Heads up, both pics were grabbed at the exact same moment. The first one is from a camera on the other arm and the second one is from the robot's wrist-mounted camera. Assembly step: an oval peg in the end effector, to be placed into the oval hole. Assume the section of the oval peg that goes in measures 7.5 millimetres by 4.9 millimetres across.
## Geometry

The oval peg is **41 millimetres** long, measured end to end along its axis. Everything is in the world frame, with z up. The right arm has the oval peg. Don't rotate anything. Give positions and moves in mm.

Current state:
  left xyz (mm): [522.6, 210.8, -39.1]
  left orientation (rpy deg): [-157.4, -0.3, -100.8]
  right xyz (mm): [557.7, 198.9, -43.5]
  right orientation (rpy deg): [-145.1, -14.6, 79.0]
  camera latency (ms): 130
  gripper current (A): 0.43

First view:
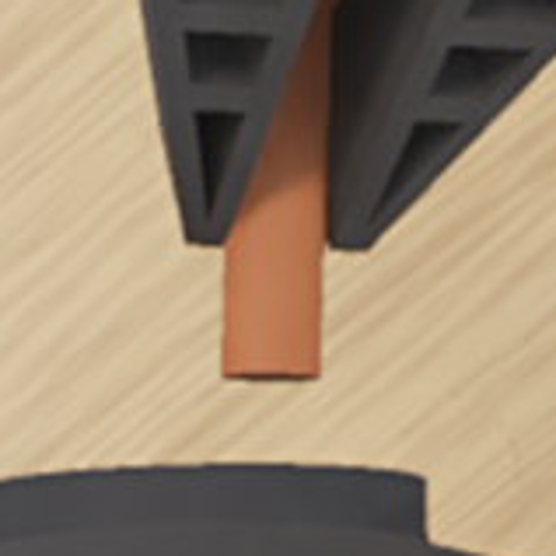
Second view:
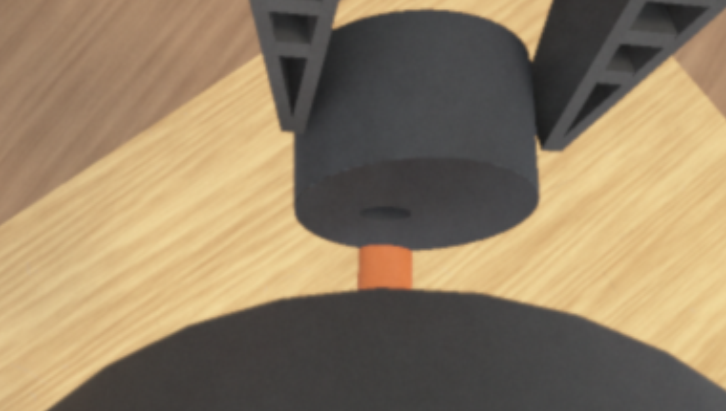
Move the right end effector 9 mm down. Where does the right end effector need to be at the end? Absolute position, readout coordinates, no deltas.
[557.7, 198.9, -52.5]
